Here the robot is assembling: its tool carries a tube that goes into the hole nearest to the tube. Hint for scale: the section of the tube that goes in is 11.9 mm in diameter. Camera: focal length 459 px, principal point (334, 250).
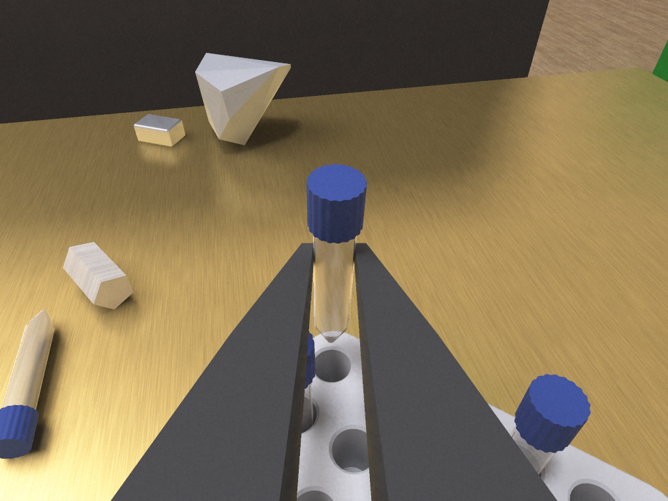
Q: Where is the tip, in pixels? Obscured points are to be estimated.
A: (330, 339)

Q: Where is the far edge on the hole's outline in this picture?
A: (331, 348)

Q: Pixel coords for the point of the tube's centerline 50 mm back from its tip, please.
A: (334, 238)

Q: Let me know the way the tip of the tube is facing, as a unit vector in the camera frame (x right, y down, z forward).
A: [-0.03, 0.69, 0.72]

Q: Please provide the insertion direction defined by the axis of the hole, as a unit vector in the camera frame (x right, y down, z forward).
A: [0.00, 0.74, 0.67]

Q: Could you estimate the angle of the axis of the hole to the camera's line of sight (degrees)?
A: 33.9°

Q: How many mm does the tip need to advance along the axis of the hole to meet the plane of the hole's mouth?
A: 12 mm

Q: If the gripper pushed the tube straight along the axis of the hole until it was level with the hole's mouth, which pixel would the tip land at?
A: (331, 359)

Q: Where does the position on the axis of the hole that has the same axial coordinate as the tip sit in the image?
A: (331, 343)

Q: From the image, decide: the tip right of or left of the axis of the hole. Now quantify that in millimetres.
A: 0 mm

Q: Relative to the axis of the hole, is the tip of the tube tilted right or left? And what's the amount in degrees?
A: left, 1.4°

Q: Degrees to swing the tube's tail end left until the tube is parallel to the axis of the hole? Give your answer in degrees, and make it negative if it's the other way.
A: +1.4

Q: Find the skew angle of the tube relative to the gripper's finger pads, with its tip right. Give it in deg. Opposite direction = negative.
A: -1.5

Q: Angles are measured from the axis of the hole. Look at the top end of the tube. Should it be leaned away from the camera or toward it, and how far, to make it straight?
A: Away from the camera, 3.8 degrees

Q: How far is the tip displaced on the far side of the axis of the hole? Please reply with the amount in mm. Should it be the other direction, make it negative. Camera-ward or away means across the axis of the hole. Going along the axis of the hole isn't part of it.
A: +2

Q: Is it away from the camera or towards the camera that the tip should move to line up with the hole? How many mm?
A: towards, 2 mm
